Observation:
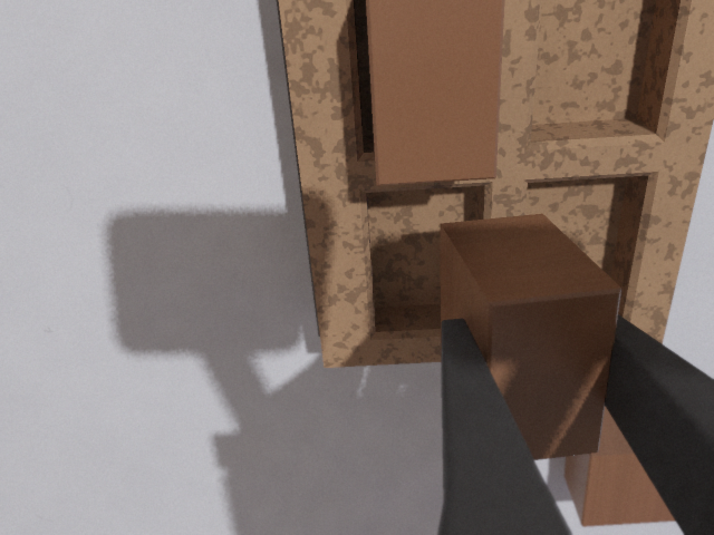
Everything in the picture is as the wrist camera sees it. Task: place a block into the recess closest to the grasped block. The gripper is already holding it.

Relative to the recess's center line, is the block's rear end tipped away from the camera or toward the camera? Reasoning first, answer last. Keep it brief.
Leading end at (488, 290)
30 mm back along its center line: (540, 371)
If it were straight, that would be at (519, 385)
The difference has a component of 8.0 px toward the camera
At about 4.37 px/mm, that's 8.0 / 4.37 = 1.8 mm
Its rear end leans asin(1.8 / 30) = 3° that way, so its leading end points away from the camera
Final answer: Toward
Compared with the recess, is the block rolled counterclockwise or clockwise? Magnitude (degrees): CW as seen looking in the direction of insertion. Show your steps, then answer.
Across its leading end, its midline runs from (442, 295) to (534, 285)
Matched to the recess, that would run from (442, 295) to (534, 284)
So it's rolled about 1° clockwise
Final answer: Clockwise, 1°
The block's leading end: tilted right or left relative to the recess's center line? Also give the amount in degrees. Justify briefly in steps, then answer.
Leading end at (488, 290)
30 mm back along its center line: (540, 371)
If it were straight, that would be at (519, 385)
The difference has a component of 24.0 px right
At about 5.98 px/mm, that's 24.0 / 5.98 = 4.0 mm
Its rear end leans asin(4.0 / 30) = 8° that way, so its leading end points left
Final answer: Left, 8°
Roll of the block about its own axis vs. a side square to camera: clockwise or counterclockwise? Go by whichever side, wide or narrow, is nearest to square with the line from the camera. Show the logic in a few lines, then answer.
Across its leading end, its midline runs from (442, 295) to (534, 285)
Square to the camera, that would run from (448, 314) to (529, 265)
So it's rolled about 30° clockwise
Final answer: Clockwise
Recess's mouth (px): (426, 267)
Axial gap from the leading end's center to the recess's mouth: 11.9 mm
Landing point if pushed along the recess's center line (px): (479, 261)
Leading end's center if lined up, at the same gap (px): (432, 295)
